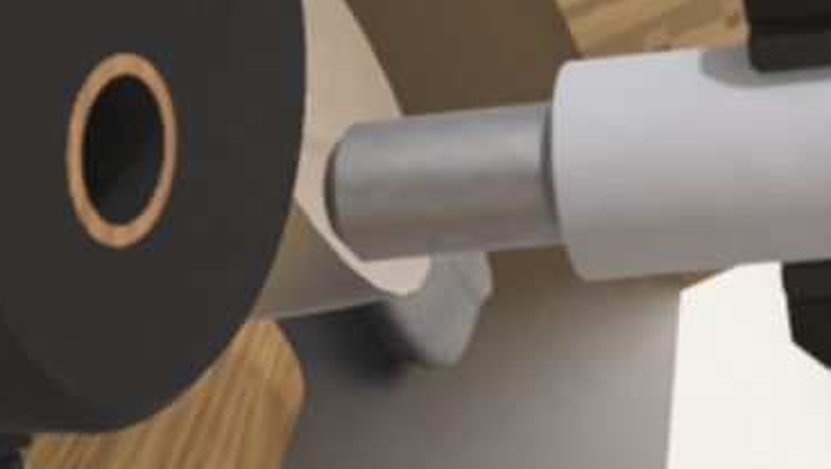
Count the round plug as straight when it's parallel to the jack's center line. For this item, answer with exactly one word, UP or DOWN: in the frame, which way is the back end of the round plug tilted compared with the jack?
UP

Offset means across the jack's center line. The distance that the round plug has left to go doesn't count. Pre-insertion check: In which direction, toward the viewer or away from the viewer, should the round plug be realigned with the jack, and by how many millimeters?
Toward the viewer, 2.4 mm

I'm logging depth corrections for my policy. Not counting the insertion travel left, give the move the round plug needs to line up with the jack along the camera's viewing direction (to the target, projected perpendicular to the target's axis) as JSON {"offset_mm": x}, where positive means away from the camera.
{"offset_mm": -2.4}

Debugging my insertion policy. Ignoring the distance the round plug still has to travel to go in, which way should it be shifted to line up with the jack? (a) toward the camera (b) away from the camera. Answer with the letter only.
a

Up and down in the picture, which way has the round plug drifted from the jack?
Down

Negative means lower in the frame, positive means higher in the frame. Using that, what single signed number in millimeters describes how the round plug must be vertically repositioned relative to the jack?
+2.5 mm
